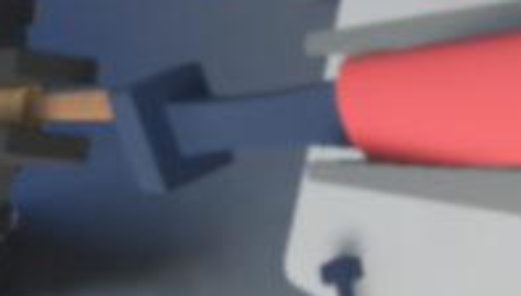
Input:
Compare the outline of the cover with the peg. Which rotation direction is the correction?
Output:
Clockwise
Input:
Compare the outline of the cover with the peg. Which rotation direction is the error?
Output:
Counterclockwise
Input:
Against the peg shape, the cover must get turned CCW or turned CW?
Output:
CW
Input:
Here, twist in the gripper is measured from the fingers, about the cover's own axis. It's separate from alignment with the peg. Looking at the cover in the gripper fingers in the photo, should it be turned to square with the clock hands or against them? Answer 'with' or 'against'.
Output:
with
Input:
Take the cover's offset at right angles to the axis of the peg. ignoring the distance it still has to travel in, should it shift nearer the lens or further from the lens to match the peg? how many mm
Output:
further from the lens, 3.2 mm
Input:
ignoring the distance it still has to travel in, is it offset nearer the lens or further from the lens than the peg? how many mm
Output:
nearer the lens, 3.2 mm
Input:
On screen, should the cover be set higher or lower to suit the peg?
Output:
higher
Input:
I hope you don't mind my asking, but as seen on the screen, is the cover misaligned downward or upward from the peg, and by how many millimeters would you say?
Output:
Downward, 4.0 mm
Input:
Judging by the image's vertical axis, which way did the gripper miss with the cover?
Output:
Down
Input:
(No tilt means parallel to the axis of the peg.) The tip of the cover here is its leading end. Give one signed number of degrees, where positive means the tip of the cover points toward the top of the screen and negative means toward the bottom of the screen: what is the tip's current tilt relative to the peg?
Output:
-2
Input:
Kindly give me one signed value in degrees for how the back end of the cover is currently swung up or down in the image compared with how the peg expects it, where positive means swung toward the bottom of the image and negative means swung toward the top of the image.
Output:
-2°
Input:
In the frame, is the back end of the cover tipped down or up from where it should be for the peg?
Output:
up
